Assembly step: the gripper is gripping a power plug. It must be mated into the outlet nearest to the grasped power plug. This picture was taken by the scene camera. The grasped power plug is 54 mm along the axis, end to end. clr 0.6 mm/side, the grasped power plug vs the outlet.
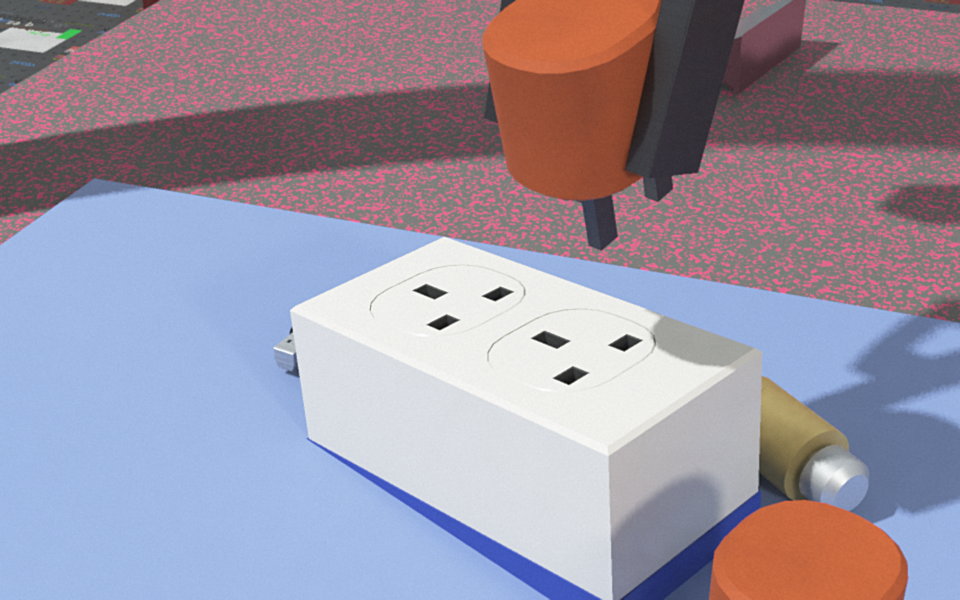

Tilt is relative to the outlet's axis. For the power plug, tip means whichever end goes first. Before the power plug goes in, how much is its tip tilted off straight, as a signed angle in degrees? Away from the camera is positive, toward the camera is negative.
+14°
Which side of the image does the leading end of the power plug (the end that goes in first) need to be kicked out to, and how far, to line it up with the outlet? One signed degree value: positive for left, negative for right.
6°
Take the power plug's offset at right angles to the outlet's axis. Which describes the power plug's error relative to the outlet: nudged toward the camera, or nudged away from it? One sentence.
It's nudged toward the camera.
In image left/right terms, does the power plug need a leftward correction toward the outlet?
Yes
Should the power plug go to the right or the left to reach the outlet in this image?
The left
